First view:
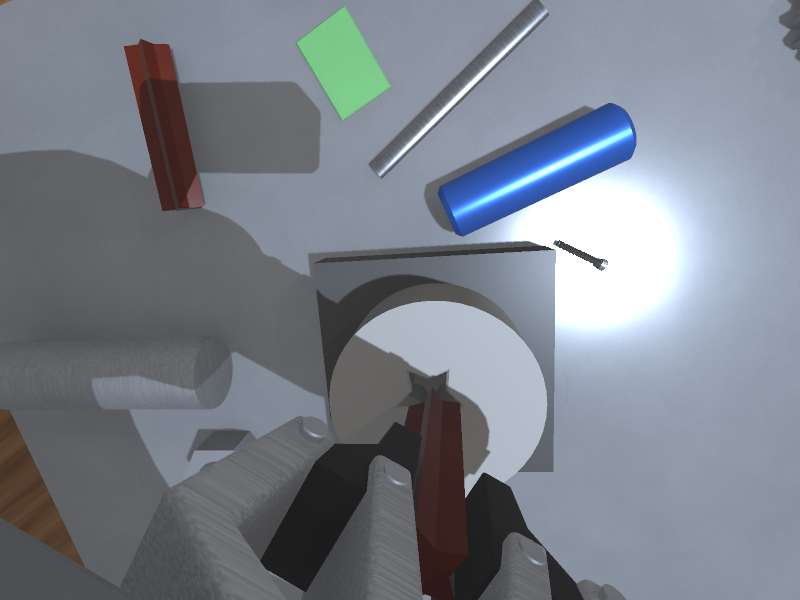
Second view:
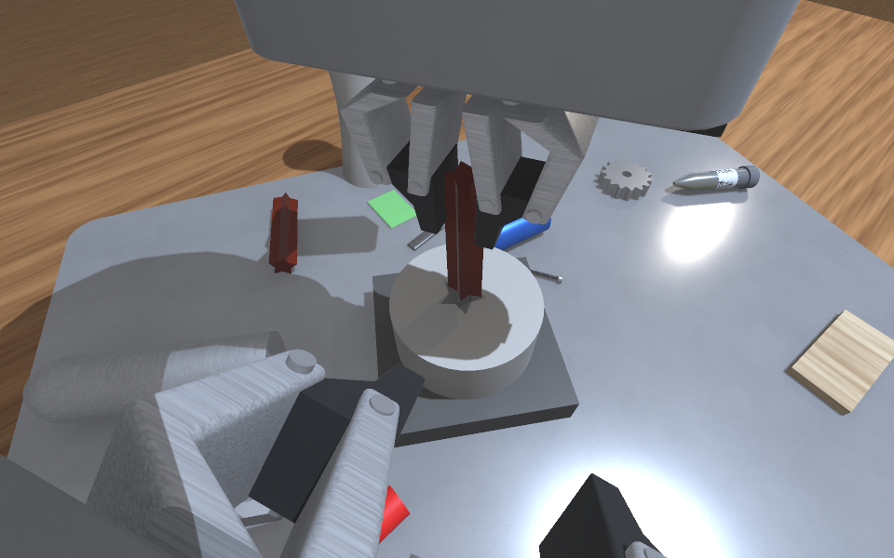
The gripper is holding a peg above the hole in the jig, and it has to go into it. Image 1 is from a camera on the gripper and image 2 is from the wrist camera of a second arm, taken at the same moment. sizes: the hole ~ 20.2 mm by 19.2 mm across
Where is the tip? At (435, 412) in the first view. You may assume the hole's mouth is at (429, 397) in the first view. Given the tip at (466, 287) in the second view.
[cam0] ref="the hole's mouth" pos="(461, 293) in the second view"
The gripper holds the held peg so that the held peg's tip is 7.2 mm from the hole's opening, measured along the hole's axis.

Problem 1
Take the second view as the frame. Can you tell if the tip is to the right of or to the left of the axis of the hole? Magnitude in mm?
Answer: Right, 2 mm
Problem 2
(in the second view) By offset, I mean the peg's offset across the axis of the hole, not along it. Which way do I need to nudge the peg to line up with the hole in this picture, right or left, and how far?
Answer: Left, 2 mm
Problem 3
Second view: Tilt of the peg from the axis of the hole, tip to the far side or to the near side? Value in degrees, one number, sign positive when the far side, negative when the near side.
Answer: -3
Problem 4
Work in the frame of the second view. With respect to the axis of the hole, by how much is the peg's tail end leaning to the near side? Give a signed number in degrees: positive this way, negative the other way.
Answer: -3
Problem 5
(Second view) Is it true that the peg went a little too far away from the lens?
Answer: No
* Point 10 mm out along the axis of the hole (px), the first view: (428, 411)
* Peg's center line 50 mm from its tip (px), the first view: (425, 523)
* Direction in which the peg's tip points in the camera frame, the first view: [0.12, -0.17, 0.98]
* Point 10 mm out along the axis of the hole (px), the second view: (461, 281)
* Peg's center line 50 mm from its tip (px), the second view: (466, 200)
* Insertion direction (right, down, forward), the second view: [-0.01, 0.62, 0.78]
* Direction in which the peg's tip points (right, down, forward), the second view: [0.02, 0.66, 0.75]
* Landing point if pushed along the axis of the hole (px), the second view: (466, 296)
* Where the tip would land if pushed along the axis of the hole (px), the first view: (435, 402)
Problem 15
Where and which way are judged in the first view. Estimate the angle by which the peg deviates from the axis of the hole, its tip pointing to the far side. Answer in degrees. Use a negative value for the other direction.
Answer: 3
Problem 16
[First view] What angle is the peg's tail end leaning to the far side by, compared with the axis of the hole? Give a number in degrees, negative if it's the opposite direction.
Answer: -3
